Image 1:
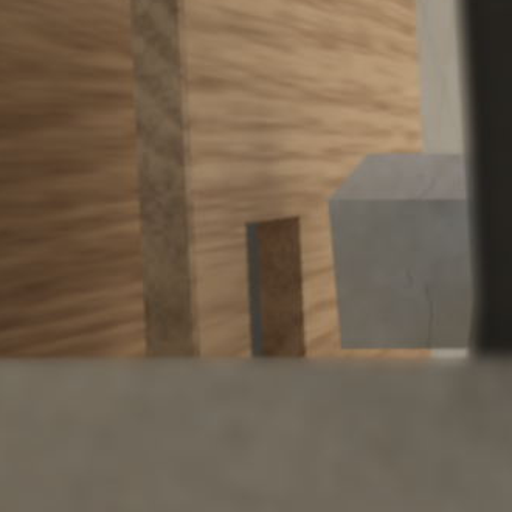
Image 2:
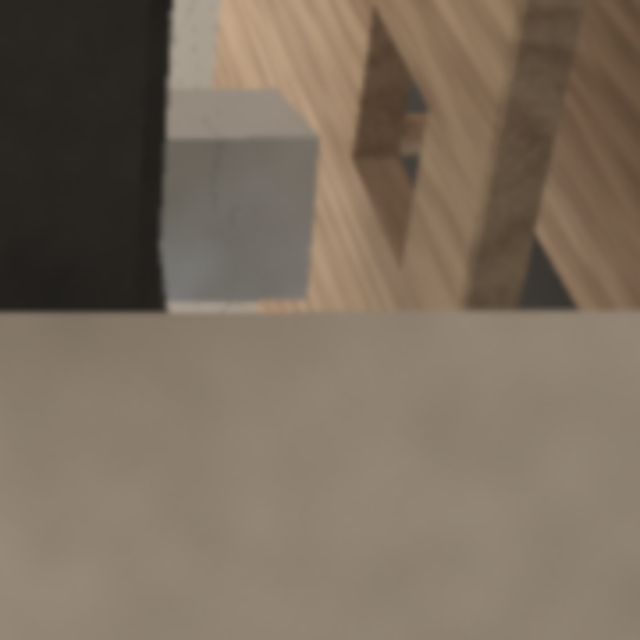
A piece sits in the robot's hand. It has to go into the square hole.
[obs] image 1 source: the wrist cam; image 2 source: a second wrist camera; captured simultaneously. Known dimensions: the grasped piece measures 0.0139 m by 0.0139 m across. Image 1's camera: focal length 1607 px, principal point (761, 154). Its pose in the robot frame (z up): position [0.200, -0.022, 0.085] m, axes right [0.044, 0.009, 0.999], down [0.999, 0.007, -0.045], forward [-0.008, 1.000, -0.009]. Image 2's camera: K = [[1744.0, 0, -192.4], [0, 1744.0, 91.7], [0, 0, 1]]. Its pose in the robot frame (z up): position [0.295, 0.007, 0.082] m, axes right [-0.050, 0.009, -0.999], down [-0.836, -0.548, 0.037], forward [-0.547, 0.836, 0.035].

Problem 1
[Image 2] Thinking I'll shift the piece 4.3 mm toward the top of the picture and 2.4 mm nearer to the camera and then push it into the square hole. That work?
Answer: No. Twist the piece 16 deg clockwise, as seen from its tail end. Then make that move, and guide it straight in.

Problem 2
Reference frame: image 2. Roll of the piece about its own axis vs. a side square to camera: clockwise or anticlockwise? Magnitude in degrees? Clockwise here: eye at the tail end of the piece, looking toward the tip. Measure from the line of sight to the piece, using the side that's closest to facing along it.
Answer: clockwise, 20 deg
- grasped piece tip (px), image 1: (354, 248)
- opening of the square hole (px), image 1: (277, 305)
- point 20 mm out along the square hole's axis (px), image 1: (495, 296)
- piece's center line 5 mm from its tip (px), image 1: (409, 248)
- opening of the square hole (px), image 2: (387, 135)
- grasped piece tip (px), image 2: (291, 191)
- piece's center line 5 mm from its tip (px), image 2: (231, 191)
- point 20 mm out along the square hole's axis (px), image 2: (142, 143)
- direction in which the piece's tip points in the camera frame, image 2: [1.00, 0.00, -0.01]
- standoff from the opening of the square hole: 7.4 mm
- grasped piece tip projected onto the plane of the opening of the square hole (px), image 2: (381, 188)
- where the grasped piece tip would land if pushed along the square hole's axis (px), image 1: (273, 252)
